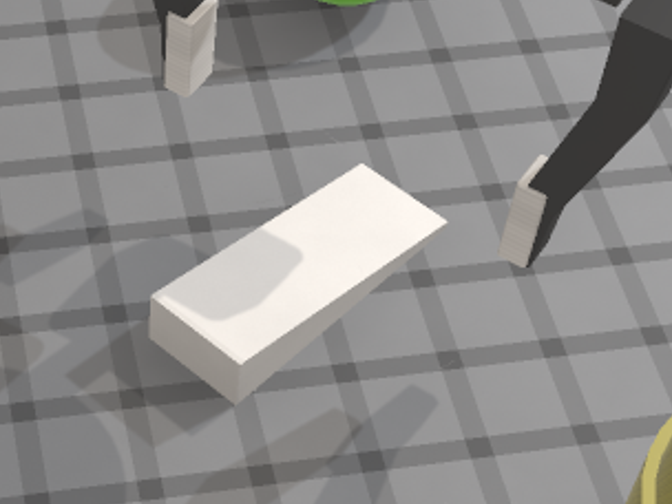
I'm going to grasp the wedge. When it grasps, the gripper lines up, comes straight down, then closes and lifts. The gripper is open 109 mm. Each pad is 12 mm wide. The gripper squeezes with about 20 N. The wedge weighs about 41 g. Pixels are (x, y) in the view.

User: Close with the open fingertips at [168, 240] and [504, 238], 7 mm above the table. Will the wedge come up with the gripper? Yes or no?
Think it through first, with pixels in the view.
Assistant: Way in: clear.
The fingers overlap it by 7 mm from their tips.
They meet a corner or a slope.
That's too steep for friction to hold.
Answer: No
